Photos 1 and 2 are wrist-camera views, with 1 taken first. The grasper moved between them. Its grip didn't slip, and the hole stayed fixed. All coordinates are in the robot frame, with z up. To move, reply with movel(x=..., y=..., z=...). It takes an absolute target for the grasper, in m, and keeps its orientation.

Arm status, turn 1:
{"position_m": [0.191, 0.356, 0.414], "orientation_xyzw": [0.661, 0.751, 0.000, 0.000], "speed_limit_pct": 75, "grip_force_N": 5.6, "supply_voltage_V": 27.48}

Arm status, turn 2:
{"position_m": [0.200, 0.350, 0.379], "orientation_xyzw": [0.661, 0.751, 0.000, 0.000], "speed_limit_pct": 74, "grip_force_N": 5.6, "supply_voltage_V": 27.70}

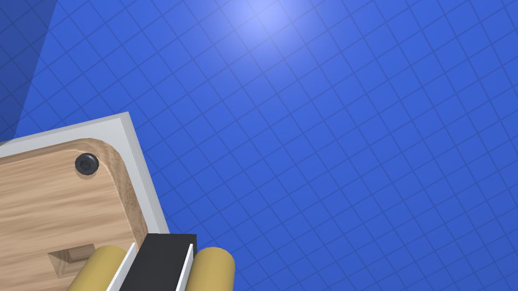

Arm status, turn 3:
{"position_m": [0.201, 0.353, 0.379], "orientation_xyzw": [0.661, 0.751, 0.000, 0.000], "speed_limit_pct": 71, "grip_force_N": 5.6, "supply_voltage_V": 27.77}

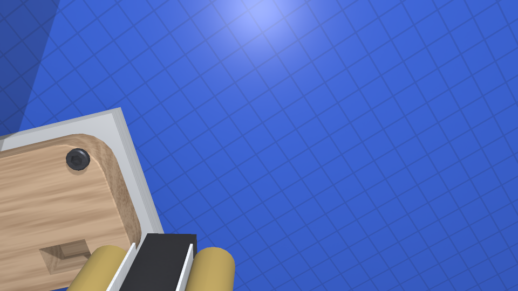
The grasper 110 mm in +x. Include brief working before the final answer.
Now at [0.201, 0.353, 0.379]
Move by [0.110, 0.000, 0.000]
x: 0.201 + 0.110 = 0.311
y: 0.353 + 0.000 = 0.353
z: 0.379 + 0.000 = 0.379
Answer: movel(x=0.311, y=0.353, z=0.379)
